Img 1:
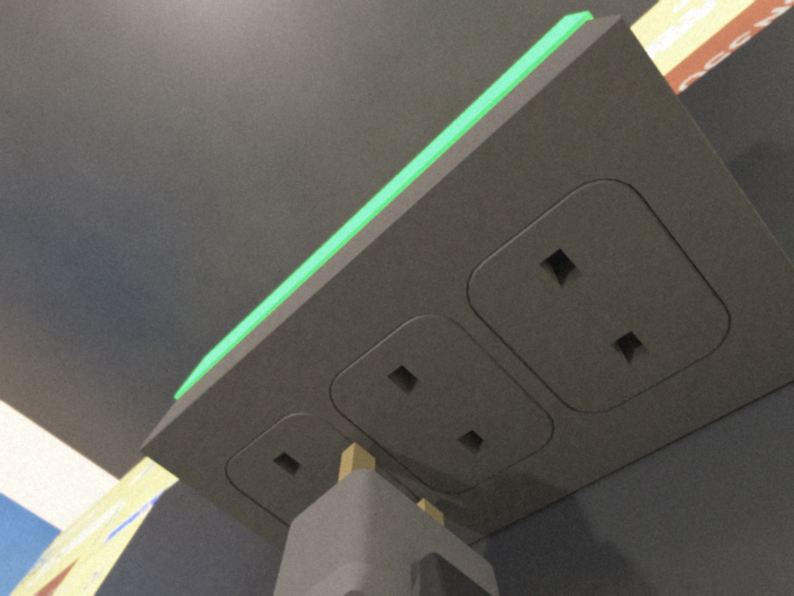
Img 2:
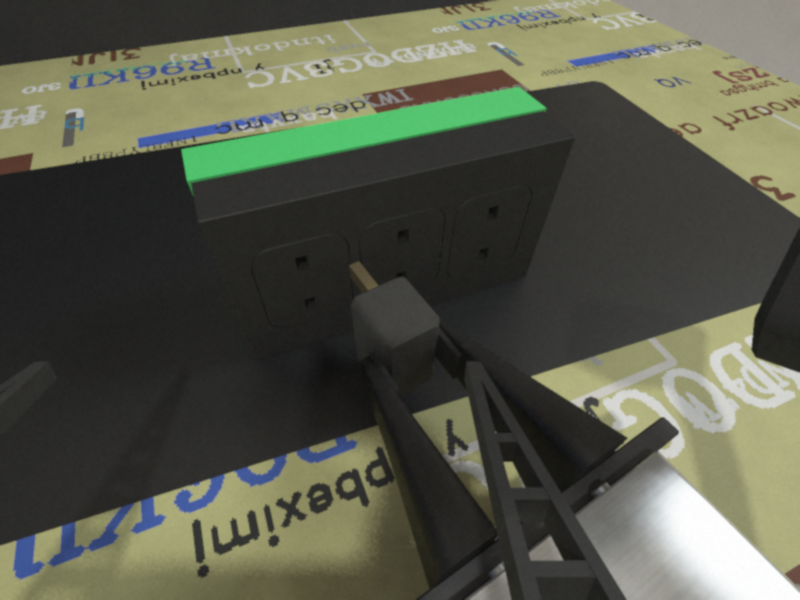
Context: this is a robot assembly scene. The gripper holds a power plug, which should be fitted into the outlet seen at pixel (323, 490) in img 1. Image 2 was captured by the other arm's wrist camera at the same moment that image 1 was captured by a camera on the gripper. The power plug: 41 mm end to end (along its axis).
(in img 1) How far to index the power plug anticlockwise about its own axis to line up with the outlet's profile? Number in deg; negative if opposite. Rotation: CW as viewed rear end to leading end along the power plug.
-1
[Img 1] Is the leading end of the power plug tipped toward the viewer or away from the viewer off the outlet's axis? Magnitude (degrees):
8° away
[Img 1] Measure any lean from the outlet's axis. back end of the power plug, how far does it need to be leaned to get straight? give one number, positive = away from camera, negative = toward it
+8°
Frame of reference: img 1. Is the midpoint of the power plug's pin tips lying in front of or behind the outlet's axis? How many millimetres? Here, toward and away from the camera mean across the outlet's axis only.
10.7 mm in front
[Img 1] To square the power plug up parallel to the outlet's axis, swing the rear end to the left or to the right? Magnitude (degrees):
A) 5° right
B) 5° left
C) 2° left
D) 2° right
B
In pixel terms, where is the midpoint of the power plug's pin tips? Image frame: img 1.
[393, 482]
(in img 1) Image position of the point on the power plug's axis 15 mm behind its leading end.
[394, 534]
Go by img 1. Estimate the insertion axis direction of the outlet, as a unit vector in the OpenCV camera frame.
[0.10, -0.46, 0.88]
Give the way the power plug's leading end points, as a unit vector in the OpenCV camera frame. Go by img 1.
[-0.01, -0.35, 0.94]
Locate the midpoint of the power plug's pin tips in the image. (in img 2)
[356, 288]
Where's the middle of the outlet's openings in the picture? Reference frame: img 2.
[307, 284]
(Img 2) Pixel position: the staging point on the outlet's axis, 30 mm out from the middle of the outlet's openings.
[330, 347]
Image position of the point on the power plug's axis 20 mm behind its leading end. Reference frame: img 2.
[382, 323]
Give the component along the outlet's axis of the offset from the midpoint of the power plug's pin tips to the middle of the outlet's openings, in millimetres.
2.5
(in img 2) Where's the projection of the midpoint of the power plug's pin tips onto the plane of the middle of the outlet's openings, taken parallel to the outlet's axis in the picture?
[354, 284]
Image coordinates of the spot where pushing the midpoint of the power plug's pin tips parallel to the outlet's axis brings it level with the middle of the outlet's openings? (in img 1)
[395, 473]
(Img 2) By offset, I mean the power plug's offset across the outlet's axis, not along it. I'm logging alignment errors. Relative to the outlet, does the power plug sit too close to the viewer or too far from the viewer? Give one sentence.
It sits too far from the viewer.
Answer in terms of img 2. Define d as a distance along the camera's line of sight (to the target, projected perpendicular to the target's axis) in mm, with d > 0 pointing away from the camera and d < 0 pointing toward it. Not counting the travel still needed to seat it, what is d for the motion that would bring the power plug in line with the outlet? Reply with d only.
-9.7
